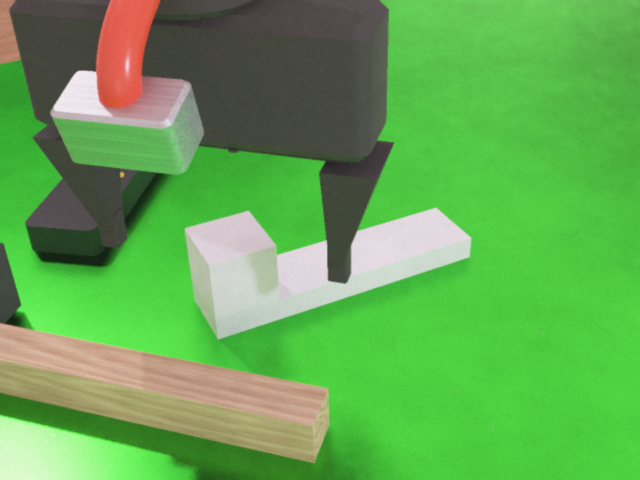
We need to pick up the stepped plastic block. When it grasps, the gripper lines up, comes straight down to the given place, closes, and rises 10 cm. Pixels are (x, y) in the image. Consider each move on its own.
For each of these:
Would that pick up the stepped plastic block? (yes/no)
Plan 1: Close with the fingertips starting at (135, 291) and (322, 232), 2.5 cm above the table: yes
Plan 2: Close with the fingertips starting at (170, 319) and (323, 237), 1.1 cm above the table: yes
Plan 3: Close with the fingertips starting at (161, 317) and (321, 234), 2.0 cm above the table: yes
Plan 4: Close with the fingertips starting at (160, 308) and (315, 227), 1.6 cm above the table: yes
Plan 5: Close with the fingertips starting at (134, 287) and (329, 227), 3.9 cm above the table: yes
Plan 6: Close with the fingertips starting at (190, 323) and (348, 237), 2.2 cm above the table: yes
